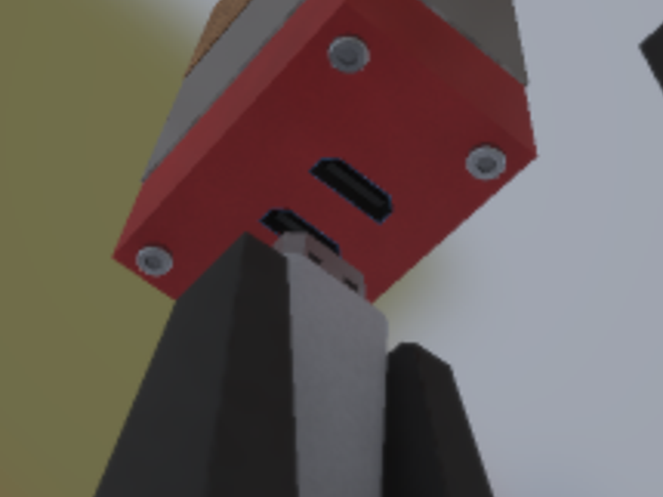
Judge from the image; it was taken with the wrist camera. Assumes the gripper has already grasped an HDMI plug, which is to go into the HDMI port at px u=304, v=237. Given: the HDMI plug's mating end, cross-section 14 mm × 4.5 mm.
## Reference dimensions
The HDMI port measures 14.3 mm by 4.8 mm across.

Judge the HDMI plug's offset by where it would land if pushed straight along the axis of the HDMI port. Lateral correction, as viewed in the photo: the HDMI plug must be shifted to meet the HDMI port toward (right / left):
Left
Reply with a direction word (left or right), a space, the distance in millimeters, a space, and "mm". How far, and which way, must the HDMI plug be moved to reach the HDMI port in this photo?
left 3.5 mm
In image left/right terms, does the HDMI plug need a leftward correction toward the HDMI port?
Yes
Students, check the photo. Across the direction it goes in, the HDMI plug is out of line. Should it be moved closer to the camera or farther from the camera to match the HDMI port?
Farther
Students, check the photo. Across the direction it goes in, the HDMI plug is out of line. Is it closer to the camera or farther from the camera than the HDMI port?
Closer
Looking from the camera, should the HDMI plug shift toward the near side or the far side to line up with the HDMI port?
Far side
